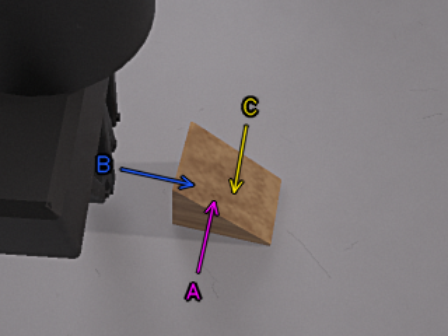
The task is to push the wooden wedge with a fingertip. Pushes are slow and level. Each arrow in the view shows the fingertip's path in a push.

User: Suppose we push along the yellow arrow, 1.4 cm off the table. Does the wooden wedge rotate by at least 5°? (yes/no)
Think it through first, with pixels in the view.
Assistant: The push goes from (246, 126) to (234, 191).
In the view, it goes mostly down.
The center of mass is at (215, 187).
The push's line passes right of the center of mass.
Pushing down, right of the center of mass, turns it clockwise.
Answer: yes
